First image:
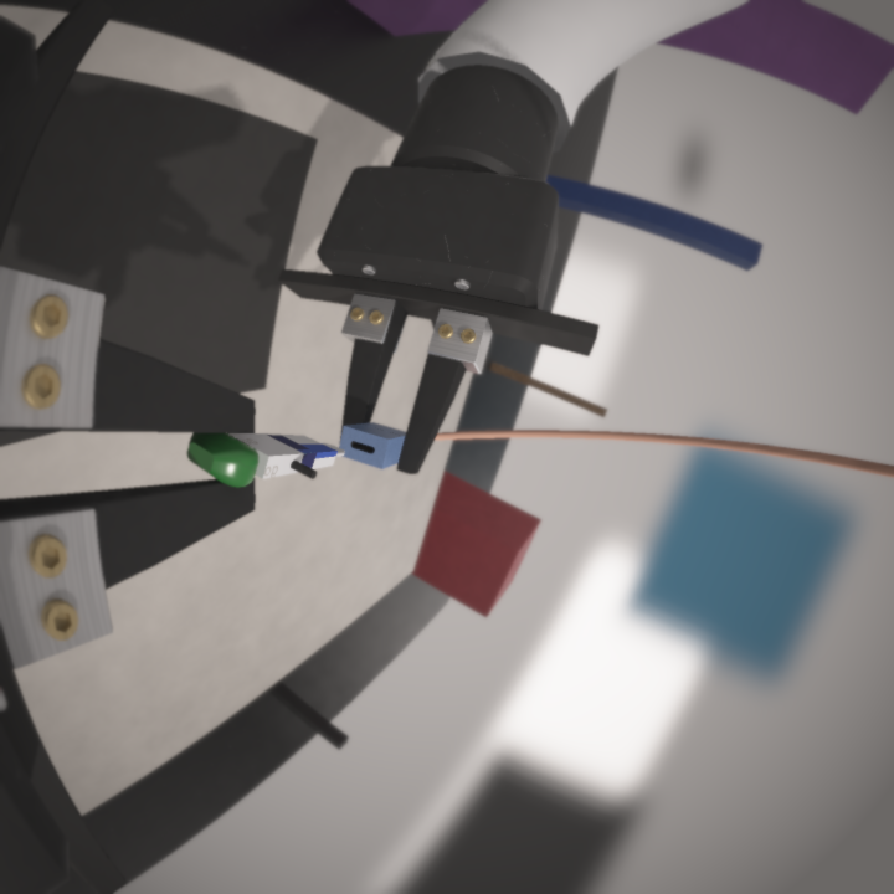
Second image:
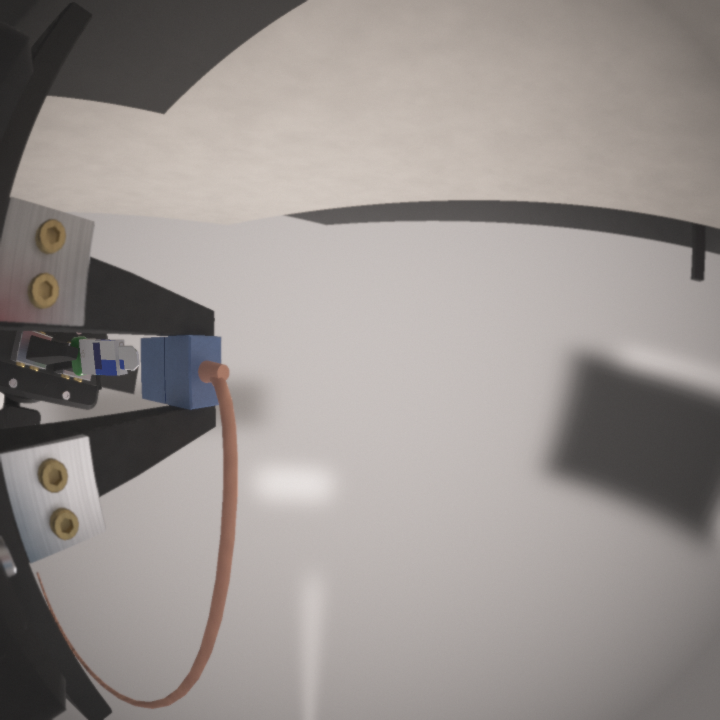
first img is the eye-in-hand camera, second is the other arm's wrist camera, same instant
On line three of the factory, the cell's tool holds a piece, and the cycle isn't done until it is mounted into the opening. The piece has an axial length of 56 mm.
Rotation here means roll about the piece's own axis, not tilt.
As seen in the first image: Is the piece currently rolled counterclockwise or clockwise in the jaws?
Clockwise
